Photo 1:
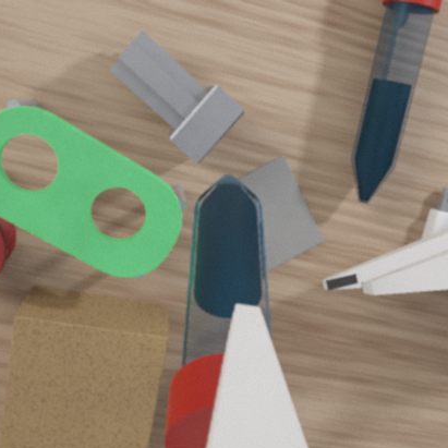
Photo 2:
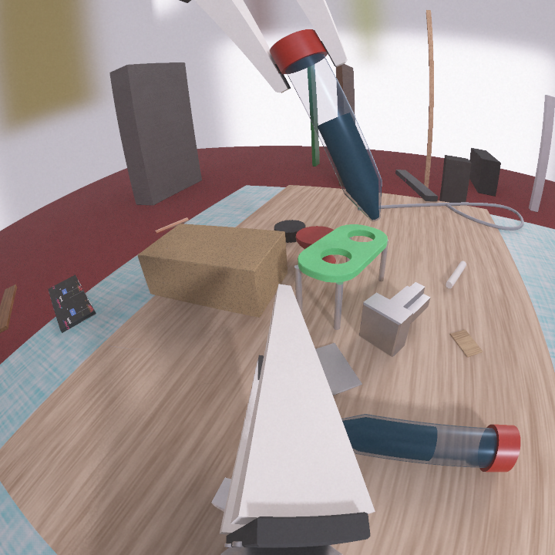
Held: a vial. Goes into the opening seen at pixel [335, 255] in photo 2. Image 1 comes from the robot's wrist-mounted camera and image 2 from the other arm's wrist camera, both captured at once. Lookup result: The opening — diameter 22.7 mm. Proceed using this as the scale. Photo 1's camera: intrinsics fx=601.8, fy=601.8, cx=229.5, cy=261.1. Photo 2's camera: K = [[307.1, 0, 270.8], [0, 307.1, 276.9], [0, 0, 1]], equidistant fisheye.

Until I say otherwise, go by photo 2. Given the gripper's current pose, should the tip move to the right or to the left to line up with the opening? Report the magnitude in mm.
23.1 mm left

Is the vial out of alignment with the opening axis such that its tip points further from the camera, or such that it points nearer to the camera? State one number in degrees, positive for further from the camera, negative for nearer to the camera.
-5

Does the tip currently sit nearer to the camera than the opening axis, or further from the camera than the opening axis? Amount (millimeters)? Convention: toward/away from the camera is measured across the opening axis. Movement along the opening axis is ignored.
37.9 mm nearer

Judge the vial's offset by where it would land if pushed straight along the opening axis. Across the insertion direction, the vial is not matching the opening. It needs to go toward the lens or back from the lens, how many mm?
Back from the lens, 37.9 mm.
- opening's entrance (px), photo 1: (118, 214)
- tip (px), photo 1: (228, 180)
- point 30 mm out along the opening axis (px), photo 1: (113, 231)
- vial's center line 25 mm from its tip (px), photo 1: (228, 224)
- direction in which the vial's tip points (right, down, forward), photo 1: [0.00, -0.63, 0.78]
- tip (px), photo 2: (375, 219)
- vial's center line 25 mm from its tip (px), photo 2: (358, 175)
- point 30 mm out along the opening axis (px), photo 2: (336, 216)
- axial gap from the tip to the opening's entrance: 45.1 mm
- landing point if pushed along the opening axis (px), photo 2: (368, 289)
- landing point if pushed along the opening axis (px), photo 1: (215, 164)
